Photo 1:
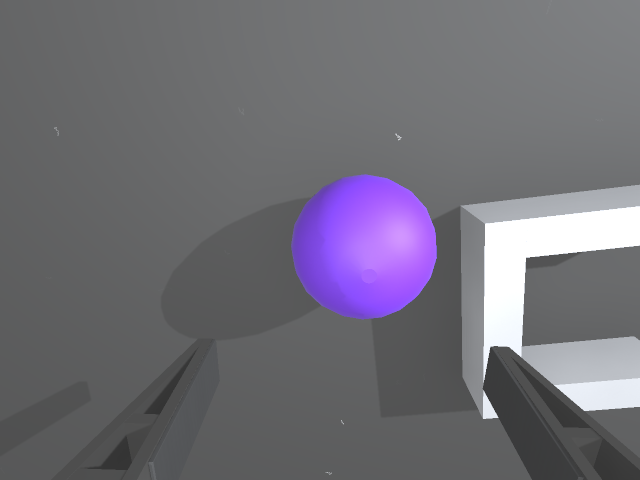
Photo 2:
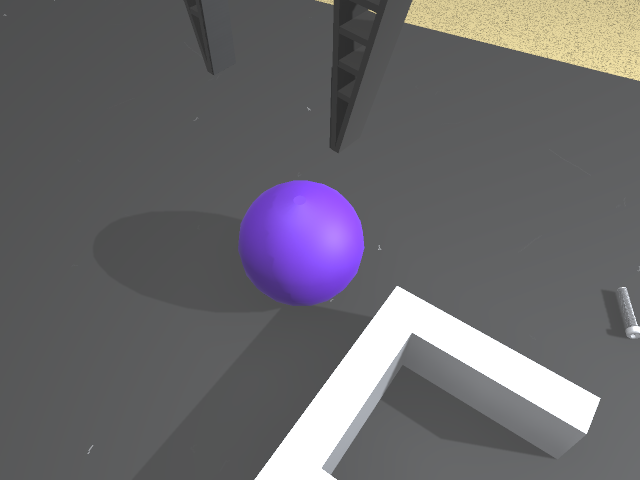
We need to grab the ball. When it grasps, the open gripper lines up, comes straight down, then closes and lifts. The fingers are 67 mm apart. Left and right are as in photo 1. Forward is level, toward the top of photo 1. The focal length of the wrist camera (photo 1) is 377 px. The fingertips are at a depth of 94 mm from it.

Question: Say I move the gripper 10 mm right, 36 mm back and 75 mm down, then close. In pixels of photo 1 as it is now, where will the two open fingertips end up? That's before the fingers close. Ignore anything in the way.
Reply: (290, 325) and (433, 329)

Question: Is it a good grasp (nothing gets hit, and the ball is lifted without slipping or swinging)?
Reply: No

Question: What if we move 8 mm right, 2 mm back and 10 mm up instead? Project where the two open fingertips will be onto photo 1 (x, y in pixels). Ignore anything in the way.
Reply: (241, 395) and (540, 404)

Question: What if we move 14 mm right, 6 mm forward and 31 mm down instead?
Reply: (286, 285) and (495, 290)
